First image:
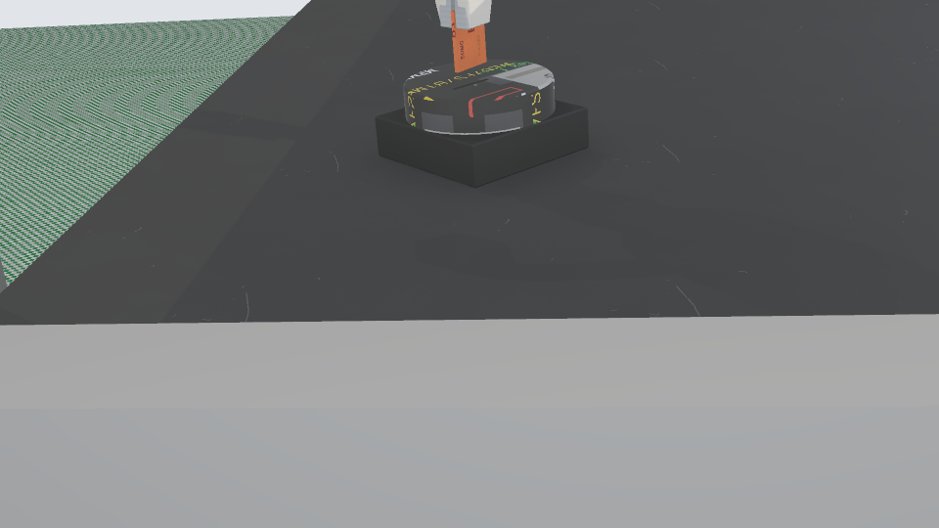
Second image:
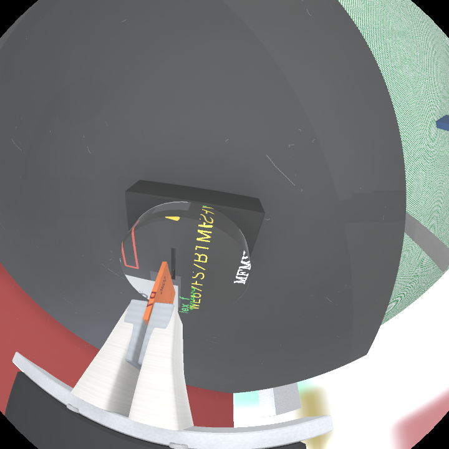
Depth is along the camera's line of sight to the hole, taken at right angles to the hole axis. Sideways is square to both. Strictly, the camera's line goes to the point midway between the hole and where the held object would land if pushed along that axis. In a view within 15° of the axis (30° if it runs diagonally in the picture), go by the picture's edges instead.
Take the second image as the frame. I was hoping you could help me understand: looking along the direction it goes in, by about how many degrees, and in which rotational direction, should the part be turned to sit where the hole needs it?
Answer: 10.6° clockwise
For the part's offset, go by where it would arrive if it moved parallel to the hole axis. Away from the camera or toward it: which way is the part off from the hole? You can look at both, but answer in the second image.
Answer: away
